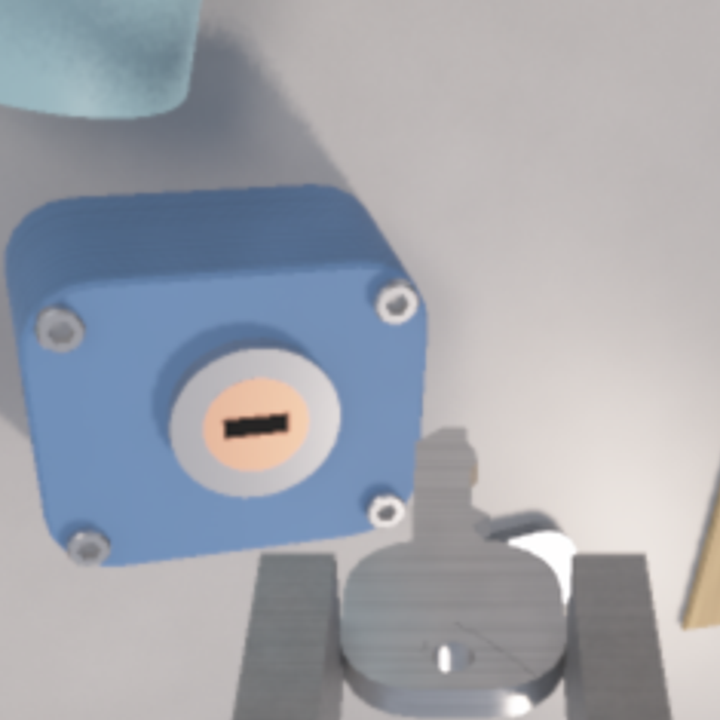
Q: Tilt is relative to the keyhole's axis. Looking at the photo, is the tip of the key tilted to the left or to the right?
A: To the right.

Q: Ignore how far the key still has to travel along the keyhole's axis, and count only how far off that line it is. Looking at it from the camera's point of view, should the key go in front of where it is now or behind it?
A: behind

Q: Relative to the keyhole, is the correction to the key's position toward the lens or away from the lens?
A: Away from the lens

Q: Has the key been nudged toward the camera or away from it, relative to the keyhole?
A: Toward it

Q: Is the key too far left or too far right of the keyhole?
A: right

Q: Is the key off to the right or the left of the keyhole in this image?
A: The right
